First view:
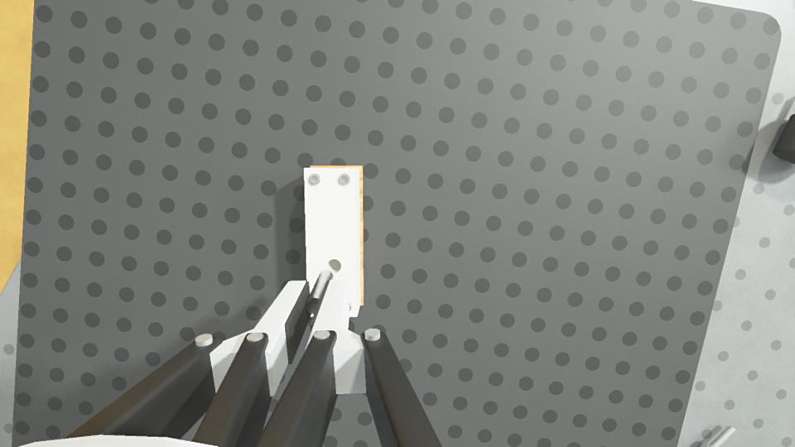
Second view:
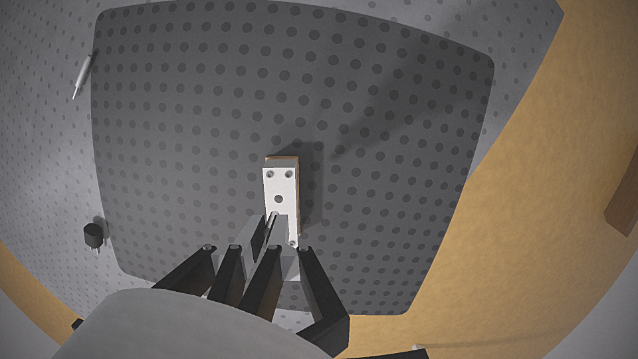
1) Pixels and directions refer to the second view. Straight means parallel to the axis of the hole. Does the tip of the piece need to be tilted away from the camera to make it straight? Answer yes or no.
no
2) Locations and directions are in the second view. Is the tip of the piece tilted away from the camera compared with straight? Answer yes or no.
yes
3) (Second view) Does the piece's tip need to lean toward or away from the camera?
It needs to lean toward the camera.
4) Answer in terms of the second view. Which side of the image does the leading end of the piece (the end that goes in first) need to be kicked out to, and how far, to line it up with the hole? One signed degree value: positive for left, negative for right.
2.6°
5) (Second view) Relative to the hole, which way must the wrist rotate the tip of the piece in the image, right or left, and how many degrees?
Left, 2.6 degrees
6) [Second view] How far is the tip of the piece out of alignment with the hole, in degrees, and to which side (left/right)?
2.6 degrees, right
